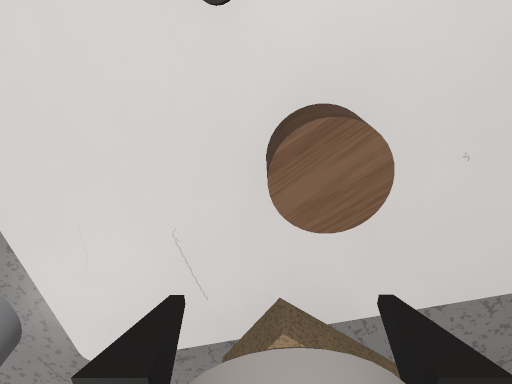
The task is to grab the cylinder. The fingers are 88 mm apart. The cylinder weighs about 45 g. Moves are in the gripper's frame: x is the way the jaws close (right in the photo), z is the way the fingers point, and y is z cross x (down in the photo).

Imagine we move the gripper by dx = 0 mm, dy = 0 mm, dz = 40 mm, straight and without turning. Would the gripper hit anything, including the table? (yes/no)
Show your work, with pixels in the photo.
Path of the gripper's tip: (281, 299) to (276, 248)
Height above the table: 50 mm to 10 mm
Nothing is in the way.
Answer: no
